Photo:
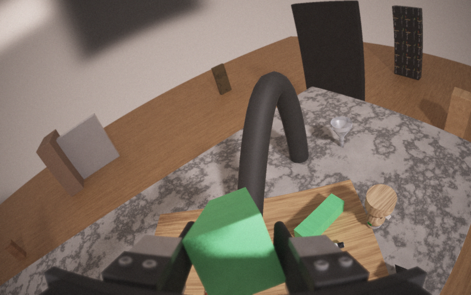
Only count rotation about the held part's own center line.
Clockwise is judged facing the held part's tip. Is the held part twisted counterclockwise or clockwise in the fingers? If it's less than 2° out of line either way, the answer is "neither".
Clockwise
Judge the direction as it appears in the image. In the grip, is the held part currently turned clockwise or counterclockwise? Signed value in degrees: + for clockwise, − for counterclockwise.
-21
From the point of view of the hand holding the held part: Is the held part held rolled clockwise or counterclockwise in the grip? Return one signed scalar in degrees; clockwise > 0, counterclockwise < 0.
-21
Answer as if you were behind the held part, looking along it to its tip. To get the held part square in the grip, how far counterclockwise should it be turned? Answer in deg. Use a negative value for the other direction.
-21
